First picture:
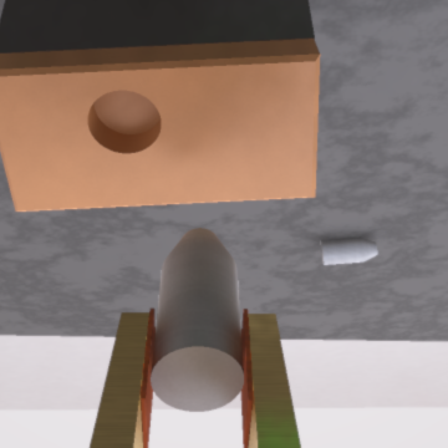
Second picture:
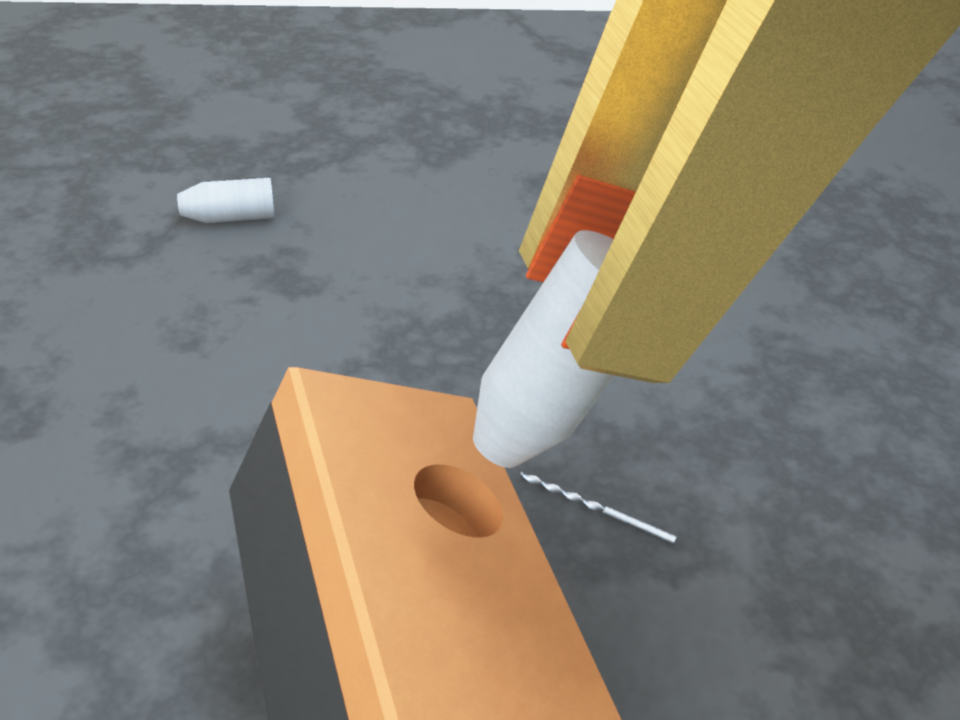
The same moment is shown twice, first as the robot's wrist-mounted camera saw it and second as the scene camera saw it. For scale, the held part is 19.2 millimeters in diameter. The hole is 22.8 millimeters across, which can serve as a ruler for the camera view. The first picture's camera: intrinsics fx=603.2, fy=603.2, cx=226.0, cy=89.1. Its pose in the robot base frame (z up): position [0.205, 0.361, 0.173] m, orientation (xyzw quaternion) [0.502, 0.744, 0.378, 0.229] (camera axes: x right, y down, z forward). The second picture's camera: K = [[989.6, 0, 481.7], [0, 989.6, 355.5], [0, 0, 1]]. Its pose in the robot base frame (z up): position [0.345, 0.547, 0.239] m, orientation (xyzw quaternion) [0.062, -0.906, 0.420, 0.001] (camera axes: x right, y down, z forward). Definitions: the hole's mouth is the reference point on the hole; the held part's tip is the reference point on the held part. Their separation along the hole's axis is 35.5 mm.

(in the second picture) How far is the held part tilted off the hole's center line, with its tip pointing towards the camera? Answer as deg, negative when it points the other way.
1
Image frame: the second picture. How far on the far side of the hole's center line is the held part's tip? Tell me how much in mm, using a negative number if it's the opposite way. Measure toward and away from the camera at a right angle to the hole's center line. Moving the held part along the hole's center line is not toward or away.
-29.0
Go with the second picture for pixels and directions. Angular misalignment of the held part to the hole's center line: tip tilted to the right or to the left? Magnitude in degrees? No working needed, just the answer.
2° left
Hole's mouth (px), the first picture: [124, 122]
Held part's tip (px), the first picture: [199, 242]
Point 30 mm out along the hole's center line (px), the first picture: [110, 180]
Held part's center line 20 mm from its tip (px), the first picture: [199, 297]
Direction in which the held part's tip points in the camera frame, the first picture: [-0.03, -0.42, 0.91]
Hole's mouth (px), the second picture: [459, 499]
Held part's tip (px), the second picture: [496, 448]
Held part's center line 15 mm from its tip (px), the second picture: [537, 389]
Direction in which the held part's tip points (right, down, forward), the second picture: [-0.48, 0.75, 0.45]
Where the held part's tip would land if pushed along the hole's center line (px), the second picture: [417, 573]
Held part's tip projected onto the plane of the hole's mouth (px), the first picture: [201, 167]
